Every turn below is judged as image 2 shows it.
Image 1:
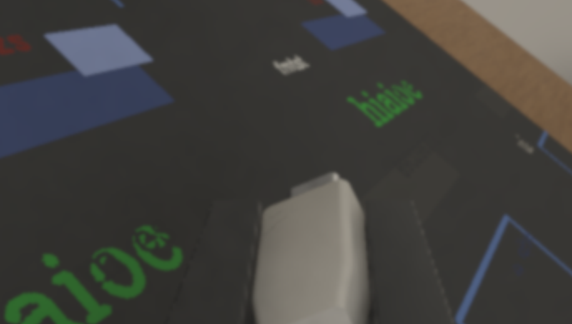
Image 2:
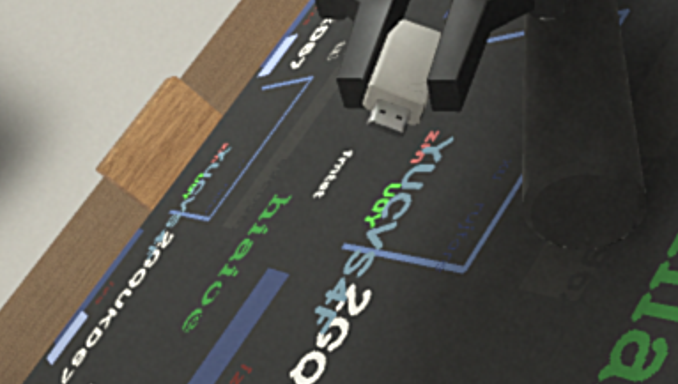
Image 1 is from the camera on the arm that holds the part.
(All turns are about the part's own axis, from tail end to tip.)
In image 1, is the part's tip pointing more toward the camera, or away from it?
Away
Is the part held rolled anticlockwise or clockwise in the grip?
Clockwise
